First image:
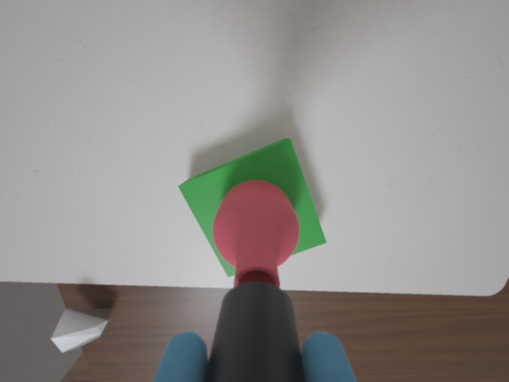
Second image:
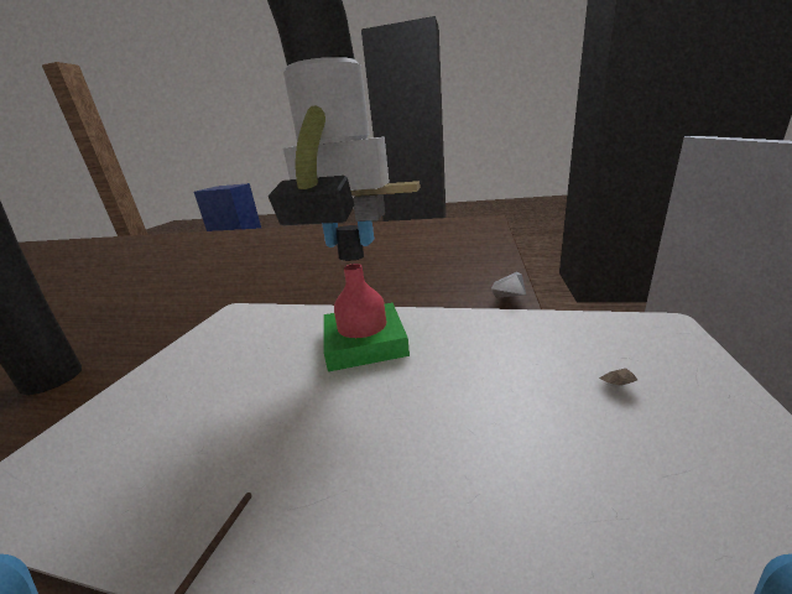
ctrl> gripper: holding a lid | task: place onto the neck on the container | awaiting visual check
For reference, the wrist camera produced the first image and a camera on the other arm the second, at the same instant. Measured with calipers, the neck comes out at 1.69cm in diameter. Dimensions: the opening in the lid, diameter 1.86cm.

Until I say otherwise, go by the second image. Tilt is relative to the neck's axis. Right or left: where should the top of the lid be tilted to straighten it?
left
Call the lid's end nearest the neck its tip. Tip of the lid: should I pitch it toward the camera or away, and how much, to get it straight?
Away, 3°
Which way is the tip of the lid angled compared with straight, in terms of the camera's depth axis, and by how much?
Toward the camera, 3°
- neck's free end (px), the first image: (256, 286)
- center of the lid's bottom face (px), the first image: (257, 308)
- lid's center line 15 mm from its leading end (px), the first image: (255, 365)
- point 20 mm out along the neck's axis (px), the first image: (257, 345)
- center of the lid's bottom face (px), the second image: (351, 257)
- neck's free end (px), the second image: (352, 266)
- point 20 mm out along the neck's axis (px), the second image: (349, 245)
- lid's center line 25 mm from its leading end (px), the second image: (348, 229)
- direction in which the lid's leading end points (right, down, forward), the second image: [0.04, 0.93, 0.37]
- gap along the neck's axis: 8.9 mm
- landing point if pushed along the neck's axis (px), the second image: (352, 266)
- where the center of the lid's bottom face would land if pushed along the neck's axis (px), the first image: (257, 286)
